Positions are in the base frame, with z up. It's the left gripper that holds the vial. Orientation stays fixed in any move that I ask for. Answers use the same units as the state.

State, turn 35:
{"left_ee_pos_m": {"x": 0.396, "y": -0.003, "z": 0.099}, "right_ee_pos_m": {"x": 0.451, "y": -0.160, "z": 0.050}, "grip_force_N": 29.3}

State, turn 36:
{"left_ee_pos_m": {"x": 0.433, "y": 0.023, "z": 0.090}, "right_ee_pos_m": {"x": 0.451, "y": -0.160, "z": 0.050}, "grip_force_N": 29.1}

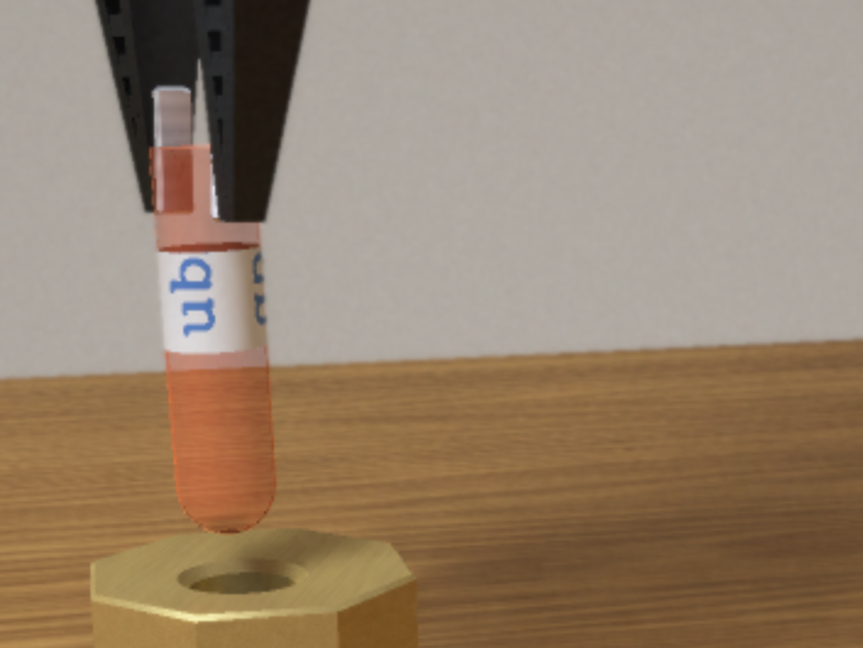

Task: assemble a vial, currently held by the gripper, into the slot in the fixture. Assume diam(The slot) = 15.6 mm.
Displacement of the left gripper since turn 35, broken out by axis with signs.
{"x": 0.037, "y": 0.026, "z": -0.009}
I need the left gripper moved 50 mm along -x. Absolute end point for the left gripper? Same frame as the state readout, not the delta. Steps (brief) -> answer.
Now at {"x": 0.433, "y": 0.023, "z": 0.090}
Move by {"x": -0.050, "y": 0.000, "z": 0.000}
x: 0.433 - 0.050 = 0.383
y: 0.023 + 0.000 = 0.023
z: 0.090 + 0.000 = 0.090
Answer: {"x": 0.383, "y": 0.023, "z": 0.090}
